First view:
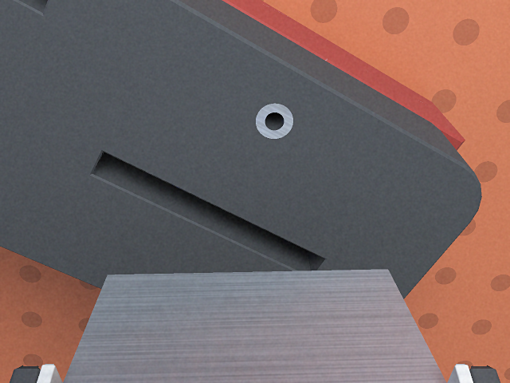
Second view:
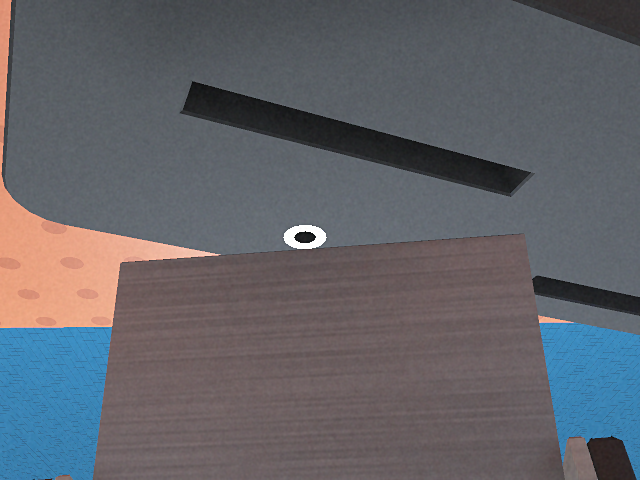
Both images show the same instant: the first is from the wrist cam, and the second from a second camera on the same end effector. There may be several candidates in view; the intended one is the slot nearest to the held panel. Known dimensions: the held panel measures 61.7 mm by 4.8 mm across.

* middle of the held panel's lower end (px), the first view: (248, 280)
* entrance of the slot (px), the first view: (213, 219)
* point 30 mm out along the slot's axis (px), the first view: (206, 292)
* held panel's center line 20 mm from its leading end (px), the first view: (251, 335)
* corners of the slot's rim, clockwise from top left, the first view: (102, 152), (325, 260), (311, 278), (91, 174)
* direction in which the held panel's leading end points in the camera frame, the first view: [-0.04, -0.36, 0.93]
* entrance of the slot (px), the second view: (368, 145)
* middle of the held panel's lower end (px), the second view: (318, 254)
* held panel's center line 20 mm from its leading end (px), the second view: (319, 381)
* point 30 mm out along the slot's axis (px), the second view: (379, 295)
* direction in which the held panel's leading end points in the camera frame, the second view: [-0.01, -0.89, 0.46]
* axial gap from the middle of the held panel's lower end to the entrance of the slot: 23.1 mm
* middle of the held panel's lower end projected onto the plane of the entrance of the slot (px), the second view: (315, 141)
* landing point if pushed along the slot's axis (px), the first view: (248, 226)

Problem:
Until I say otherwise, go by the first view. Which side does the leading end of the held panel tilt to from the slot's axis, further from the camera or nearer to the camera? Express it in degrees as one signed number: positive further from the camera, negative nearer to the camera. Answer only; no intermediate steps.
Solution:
7

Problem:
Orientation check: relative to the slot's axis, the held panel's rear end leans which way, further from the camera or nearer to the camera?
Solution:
nearer

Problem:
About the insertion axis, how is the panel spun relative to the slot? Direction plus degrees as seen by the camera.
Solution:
CCW 30°

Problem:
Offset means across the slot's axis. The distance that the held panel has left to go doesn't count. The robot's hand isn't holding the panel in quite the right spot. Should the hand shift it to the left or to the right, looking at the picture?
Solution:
It should shift it to the left.

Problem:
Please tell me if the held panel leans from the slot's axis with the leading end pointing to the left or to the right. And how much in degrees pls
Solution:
1° left

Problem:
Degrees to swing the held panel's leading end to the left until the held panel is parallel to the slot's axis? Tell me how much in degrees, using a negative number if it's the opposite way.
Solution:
-1

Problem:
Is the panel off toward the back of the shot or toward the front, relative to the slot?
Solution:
Toward the back

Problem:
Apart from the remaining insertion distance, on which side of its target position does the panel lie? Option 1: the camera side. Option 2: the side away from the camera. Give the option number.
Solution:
2

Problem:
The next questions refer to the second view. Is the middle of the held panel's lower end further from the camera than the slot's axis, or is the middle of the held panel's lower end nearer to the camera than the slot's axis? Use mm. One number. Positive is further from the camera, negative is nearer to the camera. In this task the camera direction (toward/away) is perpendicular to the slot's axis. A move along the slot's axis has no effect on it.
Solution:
-1.6

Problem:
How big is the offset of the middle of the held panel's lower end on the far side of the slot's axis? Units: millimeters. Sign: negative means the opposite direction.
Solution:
-1.6
